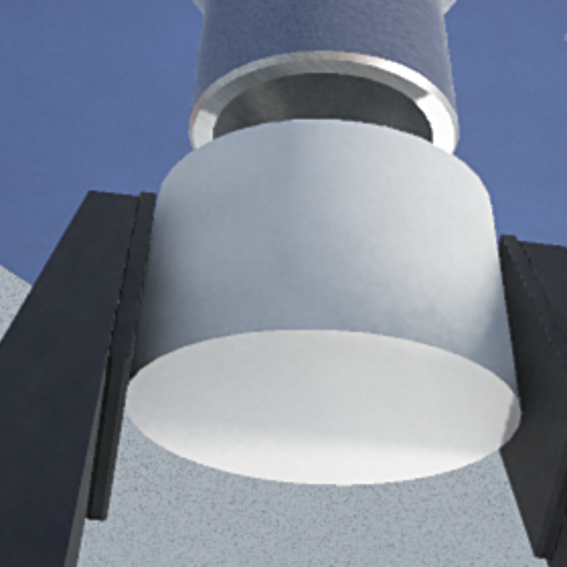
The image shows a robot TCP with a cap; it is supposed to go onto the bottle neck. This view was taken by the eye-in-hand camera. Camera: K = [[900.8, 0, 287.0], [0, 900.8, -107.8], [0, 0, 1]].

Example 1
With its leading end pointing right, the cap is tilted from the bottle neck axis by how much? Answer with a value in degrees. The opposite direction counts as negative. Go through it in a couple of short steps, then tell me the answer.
Leading end at (323, 216)
10 mm back along its center line: (321, 308)
If it were straight, that would be at (323, 309)
The difference has a component of 1.0 px left
At about 10.02 px/mm, that's 1.0 / 10.02 = 0.1 mm
Its tail end leans asin(0.1 / 10) = 1° that way, so its leading end points right
Answer: 1
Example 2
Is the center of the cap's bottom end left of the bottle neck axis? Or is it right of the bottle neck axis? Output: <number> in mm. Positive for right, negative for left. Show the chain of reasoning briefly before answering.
Leading end at (323, 216), bottle neck at (322, 142)
Gap along the axis ≈ 9.4 mm
Pushed straight on, it lands at (323, 142)
Its miss has a component of 0.1 px right
Scale that way ≈ 8.6 px/mm
Offset = 0.1 / 8.6 = 0.0 mm
Answer: 0.0
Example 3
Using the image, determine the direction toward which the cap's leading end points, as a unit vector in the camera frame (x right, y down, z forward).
[0.04, -0.65, 0.76]
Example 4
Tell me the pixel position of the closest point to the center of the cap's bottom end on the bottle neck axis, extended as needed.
(322, 216)
